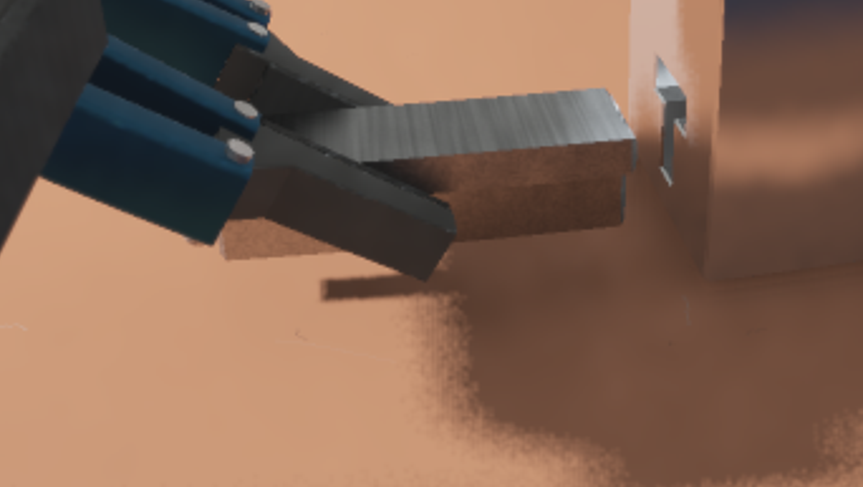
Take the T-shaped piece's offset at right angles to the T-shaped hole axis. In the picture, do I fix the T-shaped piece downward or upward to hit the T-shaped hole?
Fix it upward in the picture.
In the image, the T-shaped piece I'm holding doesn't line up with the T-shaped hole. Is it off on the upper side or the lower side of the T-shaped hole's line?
lower
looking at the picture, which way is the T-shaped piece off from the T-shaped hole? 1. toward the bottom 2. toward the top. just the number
1
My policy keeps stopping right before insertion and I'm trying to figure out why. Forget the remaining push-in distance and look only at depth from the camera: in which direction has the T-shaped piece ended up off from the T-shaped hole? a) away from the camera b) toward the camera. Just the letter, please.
b
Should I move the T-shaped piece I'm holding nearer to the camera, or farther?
I should move it farther.
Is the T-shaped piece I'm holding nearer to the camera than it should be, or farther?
It's nearer than it should be.
